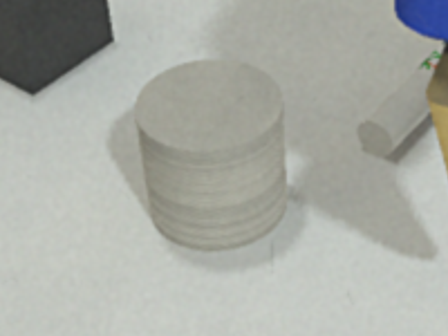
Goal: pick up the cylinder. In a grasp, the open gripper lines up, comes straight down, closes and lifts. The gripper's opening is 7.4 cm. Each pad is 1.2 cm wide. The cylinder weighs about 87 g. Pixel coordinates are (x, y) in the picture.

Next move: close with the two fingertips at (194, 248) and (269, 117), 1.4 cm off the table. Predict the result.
It's held firmly, and lifts cleanly.
